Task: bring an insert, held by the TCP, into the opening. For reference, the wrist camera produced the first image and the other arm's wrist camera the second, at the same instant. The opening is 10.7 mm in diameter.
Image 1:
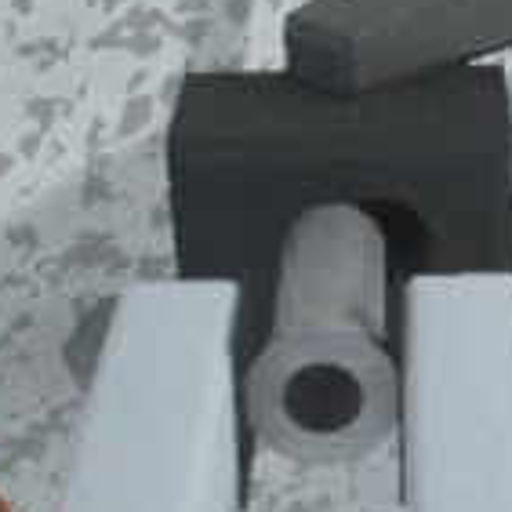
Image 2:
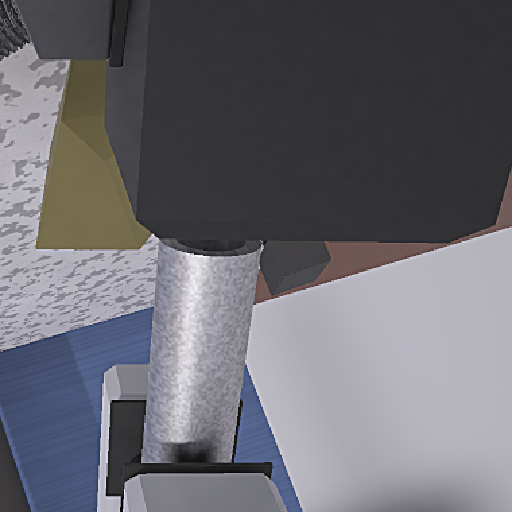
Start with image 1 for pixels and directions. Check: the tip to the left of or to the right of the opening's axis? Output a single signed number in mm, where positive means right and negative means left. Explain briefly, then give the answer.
Tip at x=334, y=250, opening at x=380, y=247
Gap along the axis ≈ 5.6 mm
Pushed straight in, it lands at x=335, y=228
Its miss has a component of 45.6 px left
Scale that way ≈ 9.29 px/mm
Offset = 45.6 / 9.29 = 4.9 mm
Answer: -4.9
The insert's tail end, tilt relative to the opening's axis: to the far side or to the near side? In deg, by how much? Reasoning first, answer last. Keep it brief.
Tip at x=334, y=250
30 mm back along its center line: x=323, y=390
If it were straight, that would be at x=323, y=390
The difference has a component of 0.0 px to the far side
At about 9.79 px/mm, that's 0.0 / 9.79 = 0.0 mm
Its tail end leans asin(0.0 / 30) = 0° that way
Answer: 0°
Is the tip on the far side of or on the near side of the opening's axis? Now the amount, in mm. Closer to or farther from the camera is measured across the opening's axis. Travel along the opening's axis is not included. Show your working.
Image 1: tip at x=334, y=250, opening at x=380, y=247
Image 2: tip at x=210, y=239, opening at x=251, y=198
Let g be the gap along the axis, d the offset away from image 1's camera, and s the offset to the right in image 1
s ≈ -4.9 mm
In image 1 it looks 0.4 mm out along the axis: 0.42 g + 0.91 d + 0.03 s = 0.4
In image 2 it looks 4.4 mm out along the axis: 0.97 g - 0.09 d + 0.24 s = 4.4
Solving: g = 5.6 mm, d = -2.0 mm
Answer: 2.0 mm to the near side
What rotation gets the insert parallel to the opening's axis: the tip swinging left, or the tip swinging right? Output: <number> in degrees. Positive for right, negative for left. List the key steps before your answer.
Tip at x=334, y=250
30 mm back along its center line: x=323, y=390
If it were straight, that would be at x=323, y=390
The difference has a component of 0.0 px left
At about 11.19 px/mm, that's 0.0 / 11.19 = 0.0 mm
Its tail end leans asin(0.0 / 30) = 0° that way
Answer: 0
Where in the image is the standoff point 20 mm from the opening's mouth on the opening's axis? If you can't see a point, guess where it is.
x=378, y=331
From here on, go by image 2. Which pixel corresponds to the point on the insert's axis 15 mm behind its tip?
x=195, y=369
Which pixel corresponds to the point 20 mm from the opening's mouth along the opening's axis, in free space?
x=226, y=384
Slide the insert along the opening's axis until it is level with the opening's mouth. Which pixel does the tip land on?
x=216, y=184
